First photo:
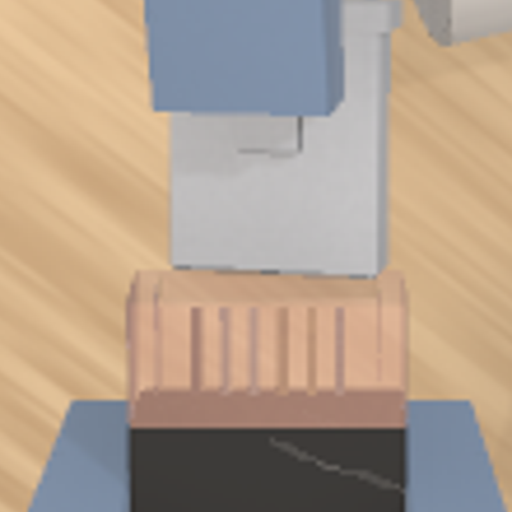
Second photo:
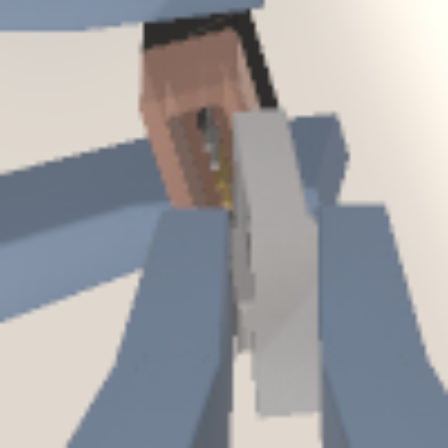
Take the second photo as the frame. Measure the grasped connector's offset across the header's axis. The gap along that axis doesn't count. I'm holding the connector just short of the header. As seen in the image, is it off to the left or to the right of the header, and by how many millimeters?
To the right, 3.6 mm
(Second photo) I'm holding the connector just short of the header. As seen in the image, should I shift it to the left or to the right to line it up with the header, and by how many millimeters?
To the left, 3.6 mm
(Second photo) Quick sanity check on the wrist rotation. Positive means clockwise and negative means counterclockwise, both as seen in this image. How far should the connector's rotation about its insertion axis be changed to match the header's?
-13°
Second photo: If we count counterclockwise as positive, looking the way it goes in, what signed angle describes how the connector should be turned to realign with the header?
13°
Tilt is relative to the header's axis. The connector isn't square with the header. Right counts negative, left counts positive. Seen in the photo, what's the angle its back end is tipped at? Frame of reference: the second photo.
-4°
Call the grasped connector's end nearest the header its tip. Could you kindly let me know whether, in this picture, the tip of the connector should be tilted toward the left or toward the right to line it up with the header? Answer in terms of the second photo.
The tip should be tilted toward the right.
